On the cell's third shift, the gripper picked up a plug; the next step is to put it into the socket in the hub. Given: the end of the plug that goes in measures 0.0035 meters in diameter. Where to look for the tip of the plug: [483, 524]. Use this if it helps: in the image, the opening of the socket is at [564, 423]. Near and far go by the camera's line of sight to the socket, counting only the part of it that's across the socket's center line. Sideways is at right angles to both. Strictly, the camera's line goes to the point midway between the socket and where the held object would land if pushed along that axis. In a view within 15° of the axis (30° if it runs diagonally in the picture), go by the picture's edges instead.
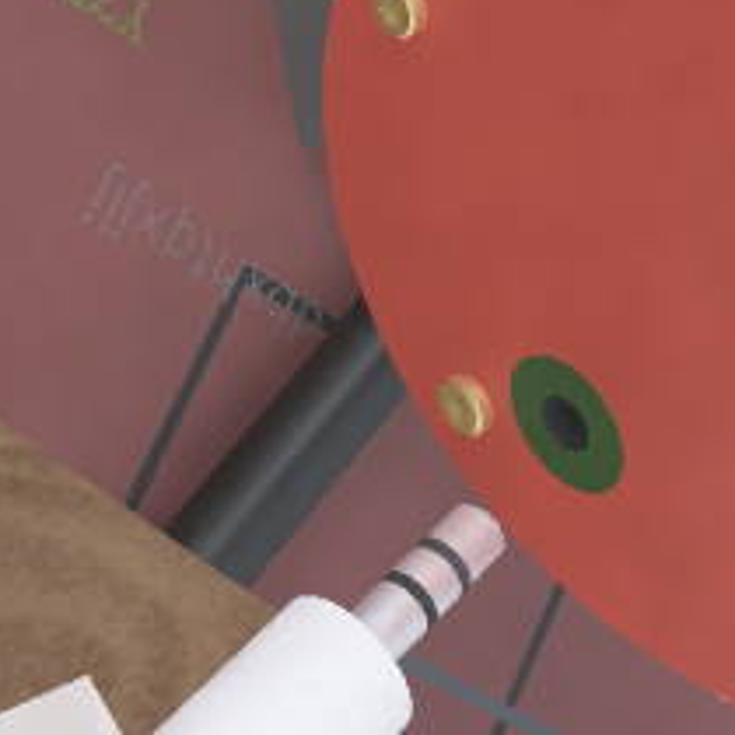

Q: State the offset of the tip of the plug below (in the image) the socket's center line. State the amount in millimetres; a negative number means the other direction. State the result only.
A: 3

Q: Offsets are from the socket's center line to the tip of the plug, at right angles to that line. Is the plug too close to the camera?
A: Yes.

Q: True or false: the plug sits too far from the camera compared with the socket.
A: False

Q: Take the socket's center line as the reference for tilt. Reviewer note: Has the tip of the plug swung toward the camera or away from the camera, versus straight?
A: The tip has swung 4° away from the camera.

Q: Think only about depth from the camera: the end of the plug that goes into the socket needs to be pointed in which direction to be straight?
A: Toward the camera

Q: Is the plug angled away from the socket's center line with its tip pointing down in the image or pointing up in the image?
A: Up

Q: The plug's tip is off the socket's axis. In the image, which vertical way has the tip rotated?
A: Up
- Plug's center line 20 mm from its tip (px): [281, 728]
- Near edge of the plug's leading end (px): [494, 519]
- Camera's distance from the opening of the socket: 12.3 cm
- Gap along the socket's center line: 11 mm
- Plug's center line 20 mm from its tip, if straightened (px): [220, 648]
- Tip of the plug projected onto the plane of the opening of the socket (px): [608, 465]
